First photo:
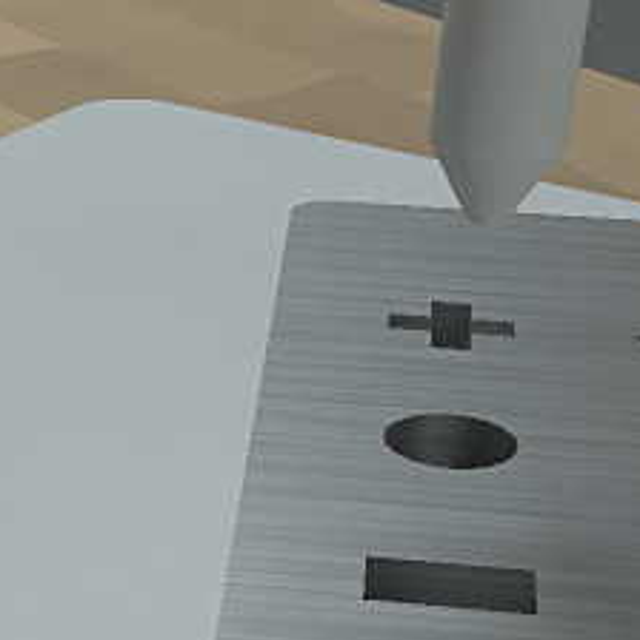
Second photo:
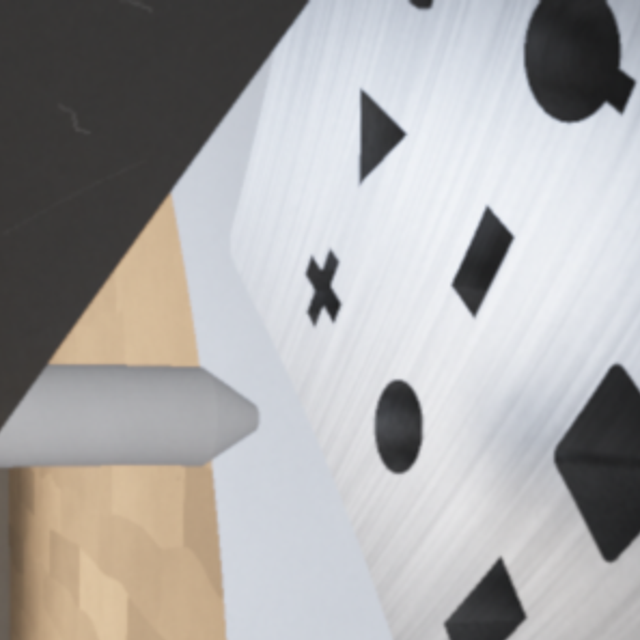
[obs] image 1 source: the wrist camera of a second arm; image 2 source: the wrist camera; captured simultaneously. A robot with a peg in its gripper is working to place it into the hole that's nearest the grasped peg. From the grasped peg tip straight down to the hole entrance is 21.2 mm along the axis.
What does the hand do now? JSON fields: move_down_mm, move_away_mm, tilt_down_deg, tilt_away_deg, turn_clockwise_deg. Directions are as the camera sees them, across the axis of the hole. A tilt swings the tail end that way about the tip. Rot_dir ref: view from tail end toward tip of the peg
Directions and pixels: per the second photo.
{"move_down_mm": 0.2, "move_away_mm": 0.1, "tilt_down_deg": 0, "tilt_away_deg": 0, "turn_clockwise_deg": 0}
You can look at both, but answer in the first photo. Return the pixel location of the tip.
[485, 220]
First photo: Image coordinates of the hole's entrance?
[450, 440]
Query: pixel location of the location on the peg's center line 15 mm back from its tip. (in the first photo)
[510, 47]
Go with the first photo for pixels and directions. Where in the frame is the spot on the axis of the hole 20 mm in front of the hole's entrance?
[480, 233]
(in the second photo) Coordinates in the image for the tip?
[254, 417]
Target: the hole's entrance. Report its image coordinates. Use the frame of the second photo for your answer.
[397, 426]
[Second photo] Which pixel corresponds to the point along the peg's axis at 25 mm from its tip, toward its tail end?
[53, 415]
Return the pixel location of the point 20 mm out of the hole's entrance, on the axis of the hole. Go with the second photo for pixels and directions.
[262, 420]
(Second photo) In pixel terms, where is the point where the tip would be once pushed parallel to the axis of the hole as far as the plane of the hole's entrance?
[398, 424]
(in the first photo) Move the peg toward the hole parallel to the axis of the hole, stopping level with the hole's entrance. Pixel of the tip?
[453, 440]
